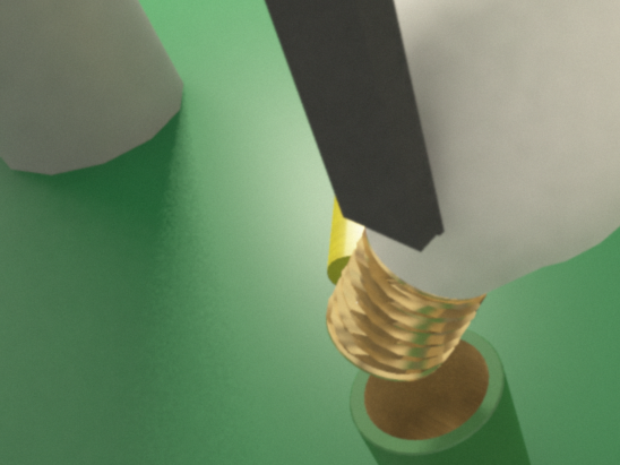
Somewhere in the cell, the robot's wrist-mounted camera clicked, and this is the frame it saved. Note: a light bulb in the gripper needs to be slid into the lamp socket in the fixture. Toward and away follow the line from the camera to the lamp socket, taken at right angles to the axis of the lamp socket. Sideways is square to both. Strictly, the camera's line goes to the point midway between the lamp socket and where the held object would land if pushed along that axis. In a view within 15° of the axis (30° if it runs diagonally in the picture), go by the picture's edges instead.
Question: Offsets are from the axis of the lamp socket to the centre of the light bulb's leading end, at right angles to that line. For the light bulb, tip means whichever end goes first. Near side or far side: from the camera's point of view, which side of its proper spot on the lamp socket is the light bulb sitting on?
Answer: Far side

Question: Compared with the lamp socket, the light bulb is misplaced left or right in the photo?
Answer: Left

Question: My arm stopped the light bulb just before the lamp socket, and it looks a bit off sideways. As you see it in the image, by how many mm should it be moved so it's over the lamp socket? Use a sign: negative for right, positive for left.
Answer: -3.0 mm

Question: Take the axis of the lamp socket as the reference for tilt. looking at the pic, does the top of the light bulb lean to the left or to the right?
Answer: right
